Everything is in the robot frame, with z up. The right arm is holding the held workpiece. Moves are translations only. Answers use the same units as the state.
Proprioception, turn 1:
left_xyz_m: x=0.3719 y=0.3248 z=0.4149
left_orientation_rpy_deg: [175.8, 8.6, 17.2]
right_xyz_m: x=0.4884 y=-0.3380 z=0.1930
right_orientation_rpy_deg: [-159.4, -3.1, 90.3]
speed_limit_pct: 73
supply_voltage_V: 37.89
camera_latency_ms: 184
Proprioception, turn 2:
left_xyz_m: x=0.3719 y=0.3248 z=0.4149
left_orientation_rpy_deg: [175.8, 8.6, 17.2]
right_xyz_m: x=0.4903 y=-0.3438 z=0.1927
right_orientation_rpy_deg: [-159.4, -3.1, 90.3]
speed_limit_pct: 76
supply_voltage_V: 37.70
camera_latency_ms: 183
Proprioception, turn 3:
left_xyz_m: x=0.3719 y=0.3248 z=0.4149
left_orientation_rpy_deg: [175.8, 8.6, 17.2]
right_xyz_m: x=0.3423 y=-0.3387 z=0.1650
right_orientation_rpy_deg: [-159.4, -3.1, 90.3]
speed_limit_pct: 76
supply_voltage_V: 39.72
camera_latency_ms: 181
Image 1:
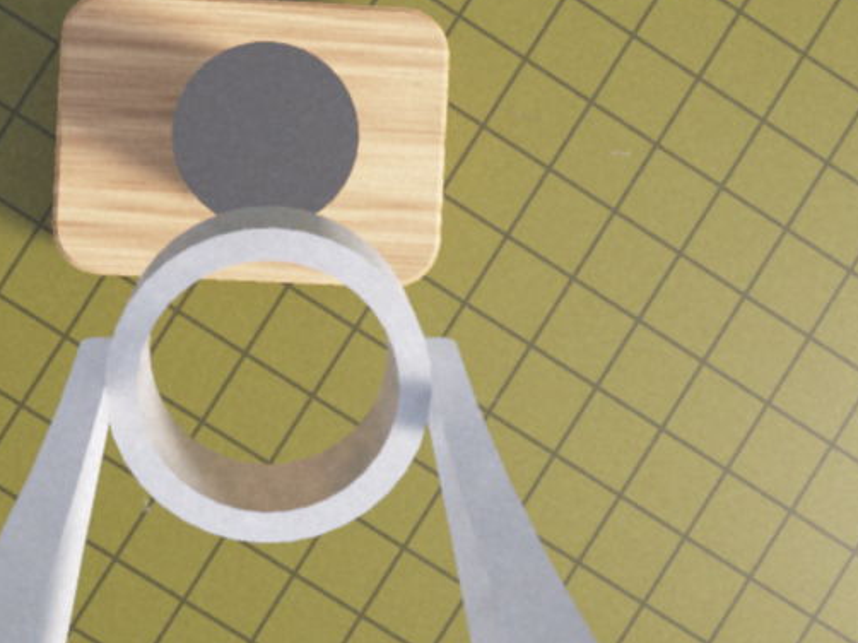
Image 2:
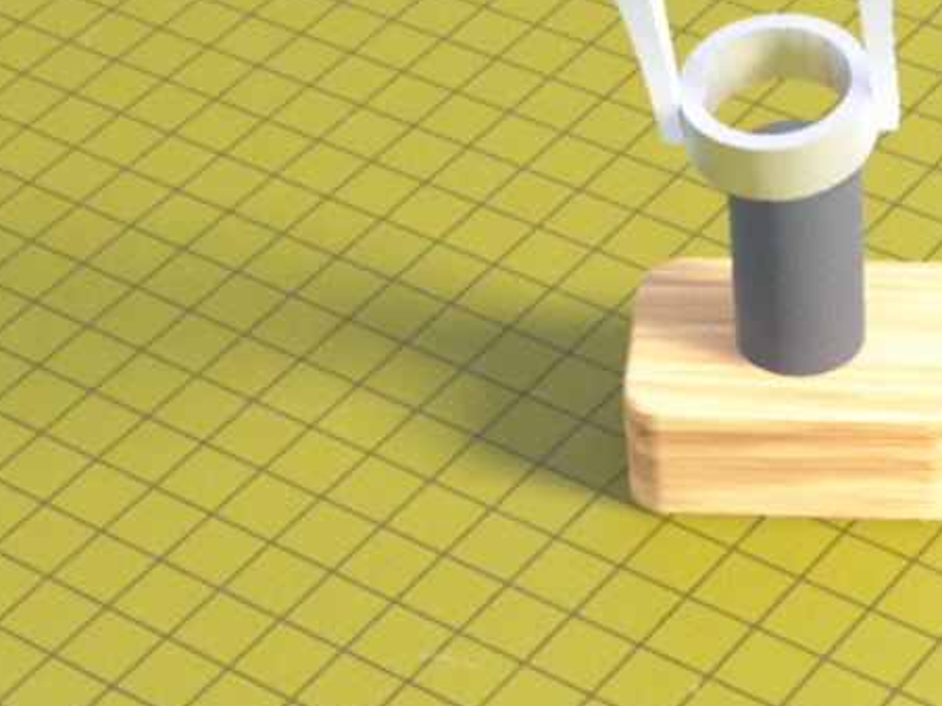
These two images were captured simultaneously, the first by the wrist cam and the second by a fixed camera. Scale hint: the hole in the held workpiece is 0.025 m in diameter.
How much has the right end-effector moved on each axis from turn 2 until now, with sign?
x=-0.1480 y=0.0051 z=-0.0277

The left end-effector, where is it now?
x=0.3719 y=0.3248 z=0.4149
